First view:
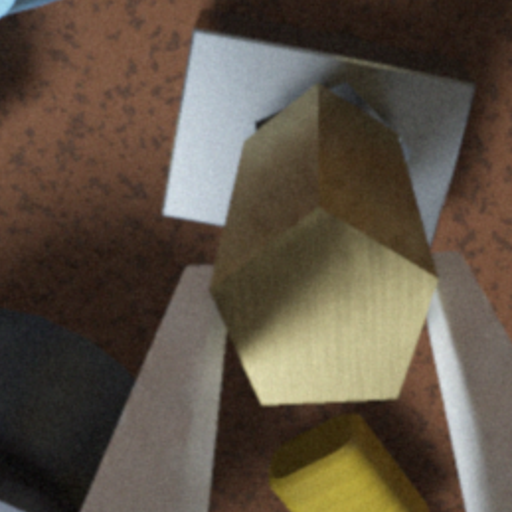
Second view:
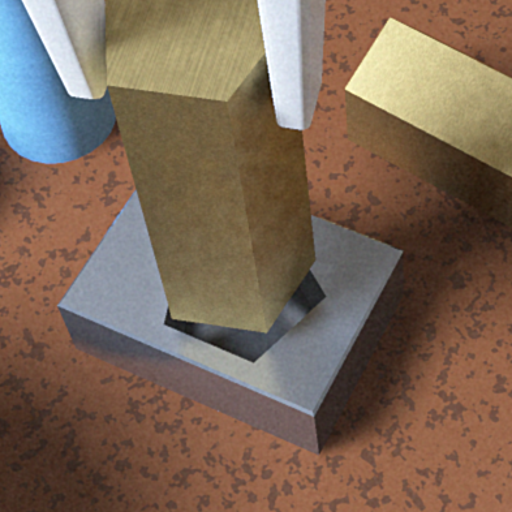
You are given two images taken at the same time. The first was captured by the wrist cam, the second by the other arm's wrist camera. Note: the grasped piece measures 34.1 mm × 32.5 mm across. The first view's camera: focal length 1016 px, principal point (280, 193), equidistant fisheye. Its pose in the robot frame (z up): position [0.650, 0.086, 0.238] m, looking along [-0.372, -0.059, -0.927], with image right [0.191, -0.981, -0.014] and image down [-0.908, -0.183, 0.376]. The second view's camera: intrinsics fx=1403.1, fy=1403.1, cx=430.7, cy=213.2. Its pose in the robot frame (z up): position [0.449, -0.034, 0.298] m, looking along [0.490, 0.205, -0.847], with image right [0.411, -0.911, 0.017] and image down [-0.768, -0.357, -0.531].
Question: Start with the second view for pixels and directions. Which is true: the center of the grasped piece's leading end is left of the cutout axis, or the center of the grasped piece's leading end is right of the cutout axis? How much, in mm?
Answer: left, 0.6 mm
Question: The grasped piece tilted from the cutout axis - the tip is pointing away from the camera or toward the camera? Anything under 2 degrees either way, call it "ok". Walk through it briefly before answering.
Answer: If it were straight, the grasped piece would be seen about 30° from end-on
It's seen about 33° from end-on
Its rear end leans 33 - 30 = 3° away from the camera, so its tip points toward the camera
=> toward
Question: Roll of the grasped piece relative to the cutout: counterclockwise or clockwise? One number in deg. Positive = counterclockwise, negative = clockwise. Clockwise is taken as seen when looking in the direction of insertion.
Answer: 15
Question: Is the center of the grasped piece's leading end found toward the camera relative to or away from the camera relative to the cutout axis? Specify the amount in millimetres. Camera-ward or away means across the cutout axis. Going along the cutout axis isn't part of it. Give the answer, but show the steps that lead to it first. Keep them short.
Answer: The second view: tip at (235, 269), cutout at (242, 287)
The first view: tip at (322, 161), cutout at (328, 161)
Let g be the gap along the axis, d the offset away from the second view's camera, and s the offset to the right in the second view
s ≈ -0.6 mm
In the second view it looks 4.1 mm out along the axis: 0.5 g + 0.87 d = 4.1
In the first view it looks -0.2 mm out along the axis: 0.35 g - 0.87 d - 0.34 s = -0.2
Solving: g = 4.3 mm, d = 2.2 mm
=> away, 2.2 mm
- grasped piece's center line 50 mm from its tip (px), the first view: (323, 247)
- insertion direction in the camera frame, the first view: [0.01, -0.38, 0.93]
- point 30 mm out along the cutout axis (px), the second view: (227, 216)
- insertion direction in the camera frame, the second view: [-0.02, 0.53, 0.85]
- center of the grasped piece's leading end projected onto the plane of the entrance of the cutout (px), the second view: (237, 279)
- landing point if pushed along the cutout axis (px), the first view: (321, 154)
